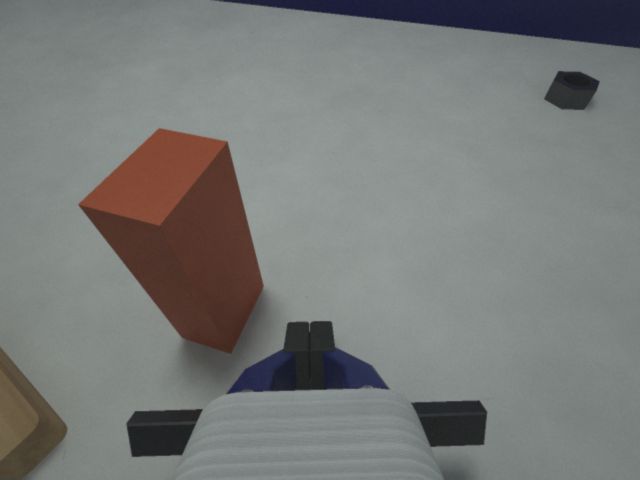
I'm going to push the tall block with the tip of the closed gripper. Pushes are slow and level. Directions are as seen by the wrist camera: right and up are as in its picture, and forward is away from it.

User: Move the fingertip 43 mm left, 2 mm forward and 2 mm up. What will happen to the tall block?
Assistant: It slides, and turns clockwise by about 40° (seen from above).
